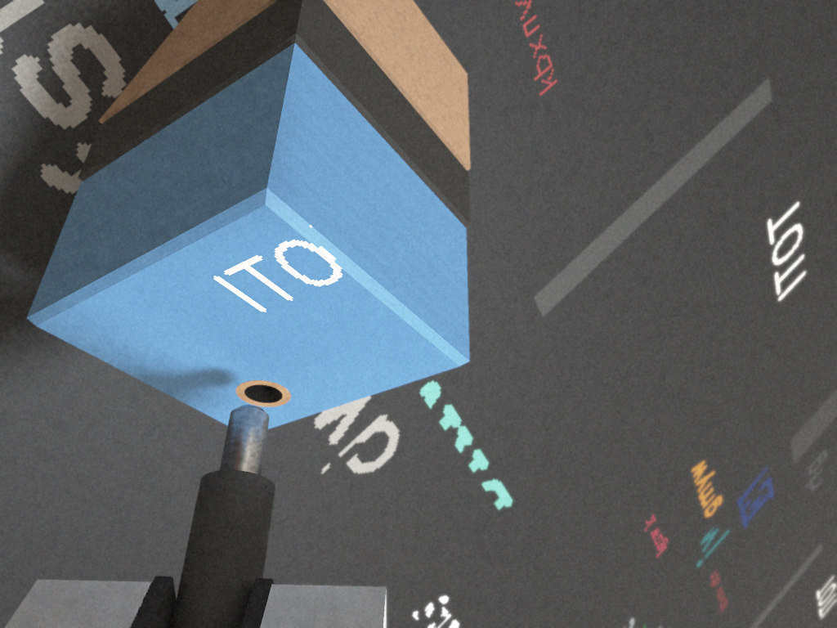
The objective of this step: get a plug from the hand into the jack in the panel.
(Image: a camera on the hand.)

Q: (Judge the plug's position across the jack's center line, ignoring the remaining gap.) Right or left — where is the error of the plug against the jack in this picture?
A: Left
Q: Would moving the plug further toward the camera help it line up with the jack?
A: No
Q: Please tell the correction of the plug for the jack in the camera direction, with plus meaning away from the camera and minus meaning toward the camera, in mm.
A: +6.6 mm
